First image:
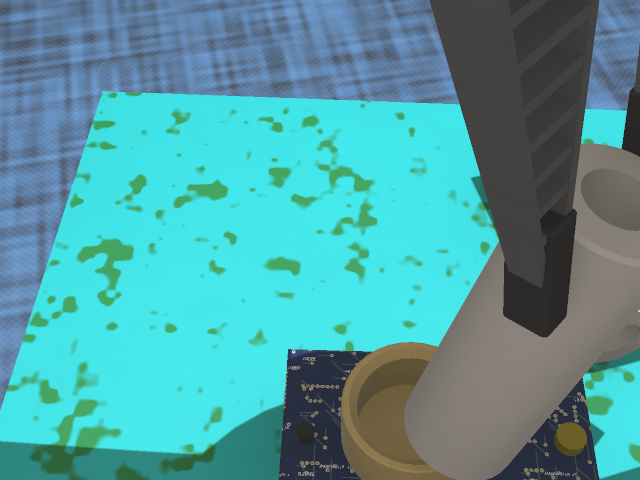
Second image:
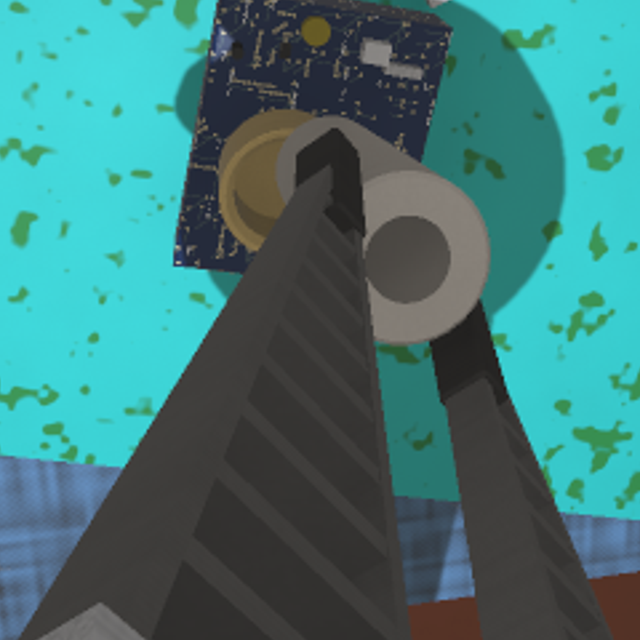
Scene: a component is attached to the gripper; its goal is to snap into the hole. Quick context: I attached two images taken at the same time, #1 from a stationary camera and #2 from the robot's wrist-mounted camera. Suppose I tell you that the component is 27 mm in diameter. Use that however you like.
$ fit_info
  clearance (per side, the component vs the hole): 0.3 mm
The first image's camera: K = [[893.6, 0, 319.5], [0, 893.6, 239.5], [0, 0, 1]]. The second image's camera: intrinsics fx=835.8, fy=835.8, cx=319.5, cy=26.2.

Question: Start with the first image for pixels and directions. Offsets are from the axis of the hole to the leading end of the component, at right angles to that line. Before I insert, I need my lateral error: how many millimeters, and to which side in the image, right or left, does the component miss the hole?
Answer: 11.5 mm, right

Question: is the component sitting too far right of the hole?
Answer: yes

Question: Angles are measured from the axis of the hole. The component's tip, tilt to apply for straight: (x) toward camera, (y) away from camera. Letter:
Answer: y

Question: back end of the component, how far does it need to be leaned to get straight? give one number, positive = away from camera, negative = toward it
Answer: -4°

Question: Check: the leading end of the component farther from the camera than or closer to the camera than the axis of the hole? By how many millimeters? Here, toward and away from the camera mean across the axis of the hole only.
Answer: closer, 5.9 mm

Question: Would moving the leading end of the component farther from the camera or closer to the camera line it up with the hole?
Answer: farther

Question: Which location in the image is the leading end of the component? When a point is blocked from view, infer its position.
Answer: [460, 426]

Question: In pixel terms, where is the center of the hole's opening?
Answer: [414, 403]

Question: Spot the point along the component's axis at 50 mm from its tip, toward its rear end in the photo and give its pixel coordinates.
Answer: [547, 302]

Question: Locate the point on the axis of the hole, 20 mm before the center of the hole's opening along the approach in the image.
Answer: [420, 360]

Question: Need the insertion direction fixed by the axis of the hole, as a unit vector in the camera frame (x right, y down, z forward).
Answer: [0.01, 0.62, 0.78]

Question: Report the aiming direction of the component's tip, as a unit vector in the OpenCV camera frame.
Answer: [-0.21, 0.62, 0.75]

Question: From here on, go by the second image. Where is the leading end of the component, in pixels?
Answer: [329, 170]

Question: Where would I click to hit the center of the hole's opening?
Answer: [288, 195]

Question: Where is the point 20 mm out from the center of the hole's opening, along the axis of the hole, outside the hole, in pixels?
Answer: [296, 231]

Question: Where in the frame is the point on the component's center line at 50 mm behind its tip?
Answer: [369, 215]

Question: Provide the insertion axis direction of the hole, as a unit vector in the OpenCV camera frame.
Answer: [-0.13, -0.22, 0.97]

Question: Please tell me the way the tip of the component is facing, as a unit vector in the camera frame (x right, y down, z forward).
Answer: [-0.14, 0.00, 0.99]

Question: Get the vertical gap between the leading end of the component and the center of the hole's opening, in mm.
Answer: 4.8 mm

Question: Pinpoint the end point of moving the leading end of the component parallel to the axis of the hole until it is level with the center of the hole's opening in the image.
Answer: [327, 162]

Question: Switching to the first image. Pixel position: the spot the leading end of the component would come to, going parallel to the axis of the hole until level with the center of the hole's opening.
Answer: [458, 435]

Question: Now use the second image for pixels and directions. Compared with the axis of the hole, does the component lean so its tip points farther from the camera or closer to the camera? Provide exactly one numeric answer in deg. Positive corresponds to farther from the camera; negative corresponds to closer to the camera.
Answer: 12

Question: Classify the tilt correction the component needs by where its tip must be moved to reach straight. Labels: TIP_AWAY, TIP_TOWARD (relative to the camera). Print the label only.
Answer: TIP_TOWARD
